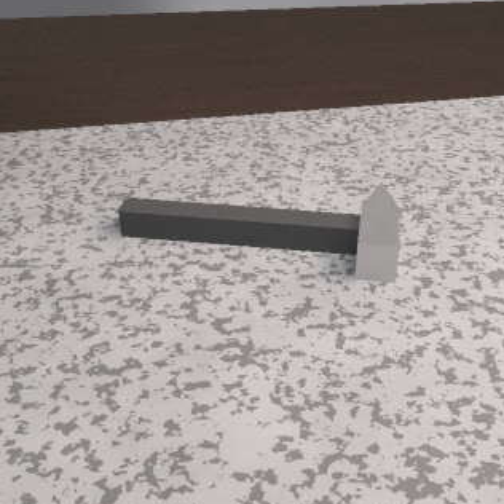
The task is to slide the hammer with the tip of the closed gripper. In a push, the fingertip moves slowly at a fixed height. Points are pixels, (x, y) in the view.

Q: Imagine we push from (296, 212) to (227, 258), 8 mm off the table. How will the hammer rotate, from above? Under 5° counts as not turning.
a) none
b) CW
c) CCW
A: c

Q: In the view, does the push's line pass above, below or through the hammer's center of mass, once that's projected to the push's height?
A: Above it

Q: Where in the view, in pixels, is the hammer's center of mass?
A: (364, 233)

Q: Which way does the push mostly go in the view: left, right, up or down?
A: left
